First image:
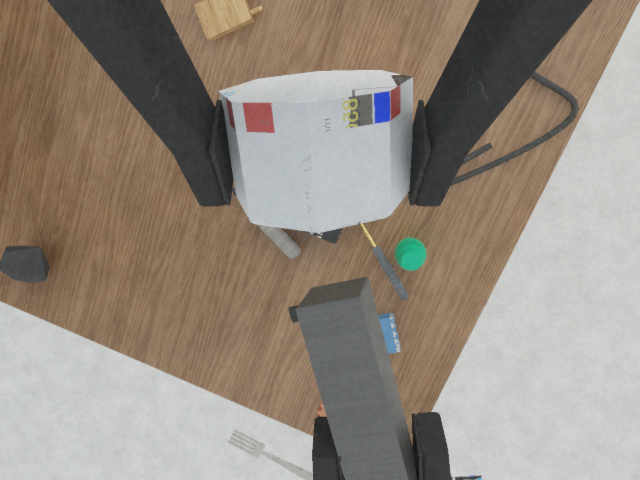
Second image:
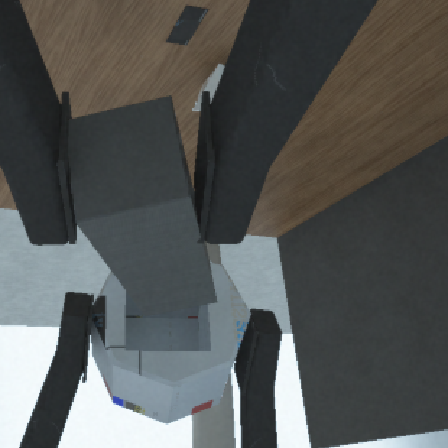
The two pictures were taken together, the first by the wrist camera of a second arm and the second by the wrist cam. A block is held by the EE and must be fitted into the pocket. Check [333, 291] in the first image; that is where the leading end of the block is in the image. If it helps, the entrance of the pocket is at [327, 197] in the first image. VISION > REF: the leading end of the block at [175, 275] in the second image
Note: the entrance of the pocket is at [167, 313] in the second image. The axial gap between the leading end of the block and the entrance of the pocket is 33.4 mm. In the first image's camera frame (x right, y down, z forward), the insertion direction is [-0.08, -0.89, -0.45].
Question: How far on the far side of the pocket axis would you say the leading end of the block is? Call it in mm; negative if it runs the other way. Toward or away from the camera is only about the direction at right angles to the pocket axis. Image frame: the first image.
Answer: -5
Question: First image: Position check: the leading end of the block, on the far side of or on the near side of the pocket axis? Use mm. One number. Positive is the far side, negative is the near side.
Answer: -5
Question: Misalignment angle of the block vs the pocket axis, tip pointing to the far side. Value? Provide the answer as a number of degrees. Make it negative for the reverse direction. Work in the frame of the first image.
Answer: 17
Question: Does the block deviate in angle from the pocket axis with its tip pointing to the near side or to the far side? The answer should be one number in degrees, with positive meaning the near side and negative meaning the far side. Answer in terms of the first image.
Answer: -17
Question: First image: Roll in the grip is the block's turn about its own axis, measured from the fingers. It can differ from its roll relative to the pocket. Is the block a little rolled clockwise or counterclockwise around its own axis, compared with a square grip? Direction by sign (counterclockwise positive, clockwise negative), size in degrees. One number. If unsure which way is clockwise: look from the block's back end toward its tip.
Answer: 8
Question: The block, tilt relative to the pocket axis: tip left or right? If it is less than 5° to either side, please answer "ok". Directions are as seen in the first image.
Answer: Left
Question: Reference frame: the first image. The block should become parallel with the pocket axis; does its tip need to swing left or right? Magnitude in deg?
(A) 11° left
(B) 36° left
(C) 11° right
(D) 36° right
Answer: C
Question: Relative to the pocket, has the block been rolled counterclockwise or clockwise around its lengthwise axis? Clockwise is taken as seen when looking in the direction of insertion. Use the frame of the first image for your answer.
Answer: Counterclockwise
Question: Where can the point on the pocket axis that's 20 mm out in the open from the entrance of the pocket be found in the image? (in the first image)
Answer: [331, 250]
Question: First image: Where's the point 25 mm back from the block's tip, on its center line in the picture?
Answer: [351, 356]
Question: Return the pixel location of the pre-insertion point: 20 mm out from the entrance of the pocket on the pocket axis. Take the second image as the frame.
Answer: [171, 283]
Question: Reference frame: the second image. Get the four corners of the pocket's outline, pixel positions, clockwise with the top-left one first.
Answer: [125, 277], [206, 278], [211, 351], [125, 350]
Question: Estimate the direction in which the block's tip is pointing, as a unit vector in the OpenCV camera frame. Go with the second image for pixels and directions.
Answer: [0.16, 0.26, 0.95]
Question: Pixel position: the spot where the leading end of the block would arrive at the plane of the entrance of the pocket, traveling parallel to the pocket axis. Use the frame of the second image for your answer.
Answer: [167, 327]
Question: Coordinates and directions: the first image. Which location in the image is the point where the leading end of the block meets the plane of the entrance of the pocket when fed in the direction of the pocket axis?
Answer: [326, 203]
